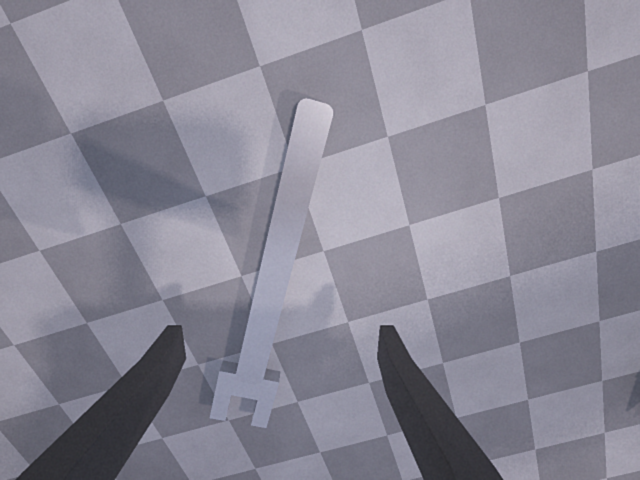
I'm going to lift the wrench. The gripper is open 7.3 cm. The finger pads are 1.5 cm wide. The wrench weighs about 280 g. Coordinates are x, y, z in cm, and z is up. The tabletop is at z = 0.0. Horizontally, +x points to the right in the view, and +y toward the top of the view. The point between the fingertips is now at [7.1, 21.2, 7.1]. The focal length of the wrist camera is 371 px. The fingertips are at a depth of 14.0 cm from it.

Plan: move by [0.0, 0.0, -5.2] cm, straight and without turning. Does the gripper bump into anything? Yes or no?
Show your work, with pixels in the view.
Path of the gripper's tip: [281, 342] to [289, 278]
Height above the table: 7.1 cm to 1.8 cm
Nothing is in the way.
Answer: No

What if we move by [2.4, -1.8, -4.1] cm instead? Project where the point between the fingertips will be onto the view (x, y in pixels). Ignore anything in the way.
[338, 320]

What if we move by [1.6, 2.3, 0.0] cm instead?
[324, 287]
